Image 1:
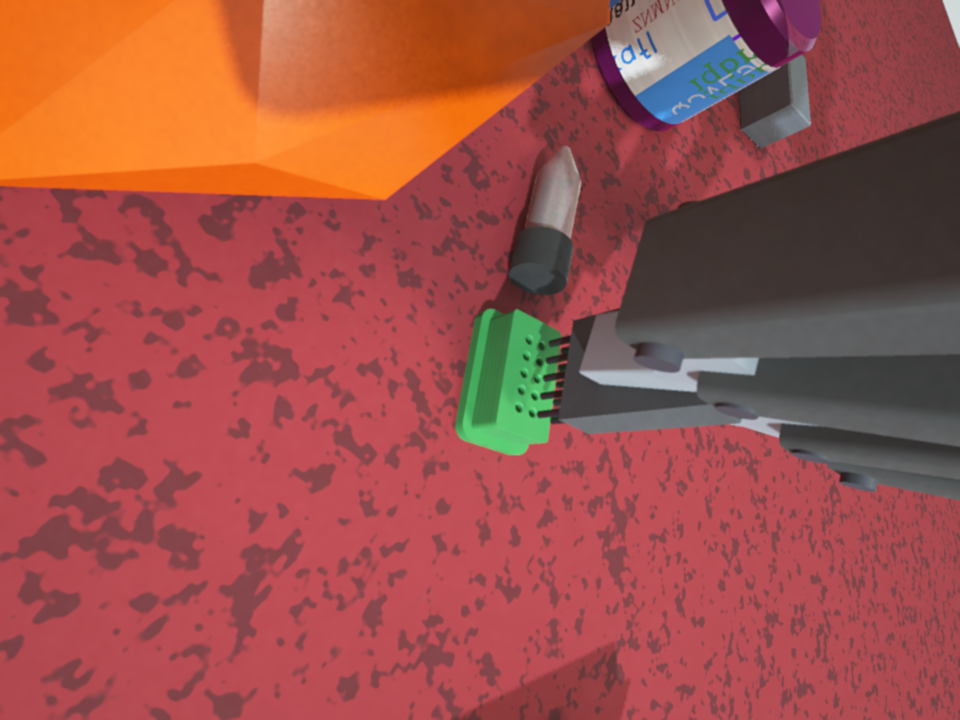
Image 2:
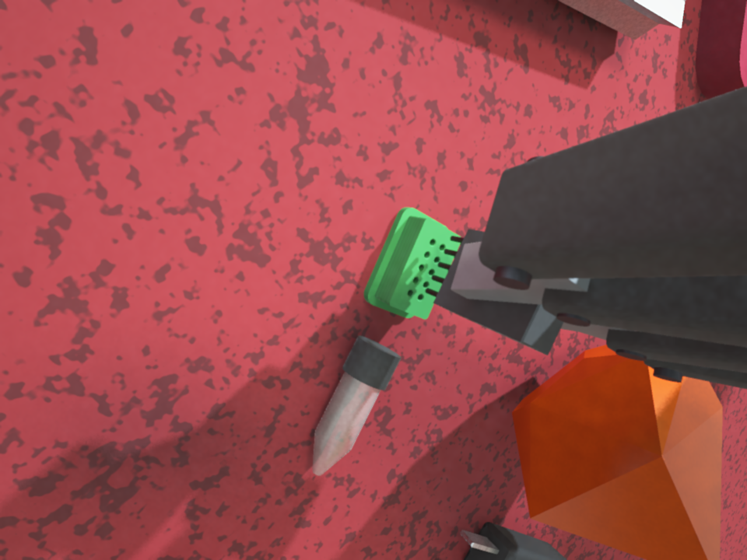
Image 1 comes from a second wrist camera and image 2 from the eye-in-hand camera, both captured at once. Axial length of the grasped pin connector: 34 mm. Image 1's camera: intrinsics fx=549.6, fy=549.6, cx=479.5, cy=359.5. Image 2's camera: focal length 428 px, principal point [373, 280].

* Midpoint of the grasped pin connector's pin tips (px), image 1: [551, 381]
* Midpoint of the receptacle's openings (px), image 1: [531, 375]
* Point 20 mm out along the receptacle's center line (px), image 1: [613, 358]
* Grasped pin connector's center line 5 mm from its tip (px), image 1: [572, 378]
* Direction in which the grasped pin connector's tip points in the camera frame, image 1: [-0.64, 0.16, 0.75]
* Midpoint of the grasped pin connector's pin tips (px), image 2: [445, 267]
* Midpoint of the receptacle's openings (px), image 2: [426, 270]
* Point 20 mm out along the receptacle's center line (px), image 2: [480, 288]
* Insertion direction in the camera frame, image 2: [-0.48, -0.22, 0.85]
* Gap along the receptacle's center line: 6.1 mm
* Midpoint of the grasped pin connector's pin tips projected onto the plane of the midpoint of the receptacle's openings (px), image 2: [430, 262]
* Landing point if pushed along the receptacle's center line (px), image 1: [529, 386]

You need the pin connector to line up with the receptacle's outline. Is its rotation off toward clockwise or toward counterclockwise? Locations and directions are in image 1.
It's off toward clockwise.

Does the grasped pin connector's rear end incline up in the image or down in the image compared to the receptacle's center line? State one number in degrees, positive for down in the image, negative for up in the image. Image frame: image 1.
+1

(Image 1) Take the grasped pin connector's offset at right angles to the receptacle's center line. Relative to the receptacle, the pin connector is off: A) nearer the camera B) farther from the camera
A

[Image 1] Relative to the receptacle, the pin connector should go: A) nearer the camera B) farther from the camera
B
